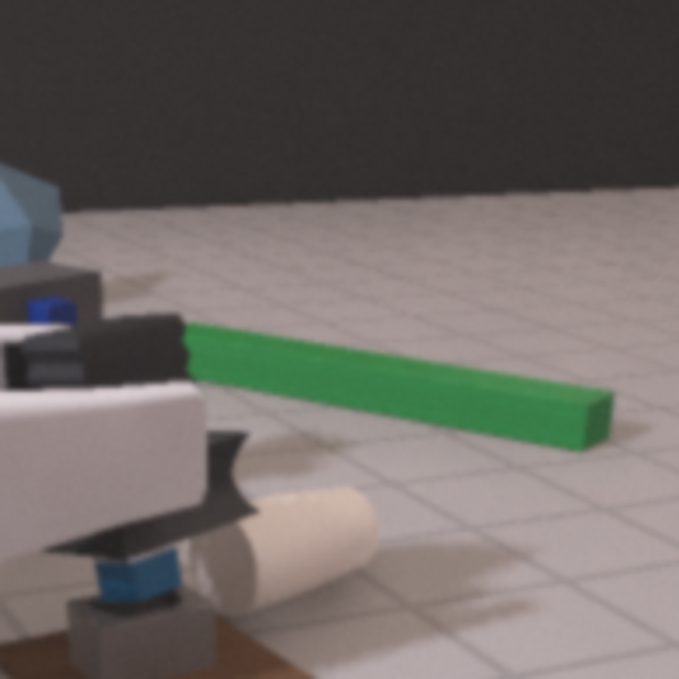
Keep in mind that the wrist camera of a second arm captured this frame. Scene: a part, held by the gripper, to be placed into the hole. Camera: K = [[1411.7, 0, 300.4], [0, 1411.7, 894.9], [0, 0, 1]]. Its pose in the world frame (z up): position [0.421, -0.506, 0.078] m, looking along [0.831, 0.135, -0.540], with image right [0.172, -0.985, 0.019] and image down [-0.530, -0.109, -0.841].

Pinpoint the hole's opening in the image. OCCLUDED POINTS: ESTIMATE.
[140, 601]
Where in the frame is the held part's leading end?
[146, 591]
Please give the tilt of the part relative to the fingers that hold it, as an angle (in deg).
87
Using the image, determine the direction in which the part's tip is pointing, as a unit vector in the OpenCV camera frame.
[0.11, 0.88, 0.45]
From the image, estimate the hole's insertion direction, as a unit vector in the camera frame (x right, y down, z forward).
[-0.02, 0.84, 0.54]
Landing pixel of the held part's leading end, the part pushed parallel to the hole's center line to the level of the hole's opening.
[147, 598]
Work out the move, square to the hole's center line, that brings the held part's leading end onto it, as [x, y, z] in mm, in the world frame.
[-1.7, 0.7, 0.0]
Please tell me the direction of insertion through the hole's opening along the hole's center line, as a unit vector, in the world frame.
[0.00, 0.00, -1.00]
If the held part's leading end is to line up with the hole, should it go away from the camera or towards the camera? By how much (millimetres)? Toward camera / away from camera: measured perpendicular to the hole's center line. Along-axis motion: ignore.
1.4 mm towards
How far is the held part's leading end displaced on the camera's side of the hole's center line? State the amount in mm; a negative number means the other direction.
-1.4
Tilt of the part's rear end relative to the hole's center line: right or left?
Left
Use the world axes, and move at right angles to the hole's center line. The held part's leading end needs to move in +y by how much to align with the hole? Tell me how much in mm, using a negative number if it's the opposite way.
0.7
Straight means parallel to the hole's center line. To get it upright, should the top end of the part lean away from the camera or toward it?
toward
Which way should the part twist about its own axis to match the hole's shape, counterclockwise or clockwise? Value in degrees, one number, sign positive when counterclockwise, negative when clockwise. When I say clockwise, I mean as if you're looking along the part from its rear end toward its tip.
-17
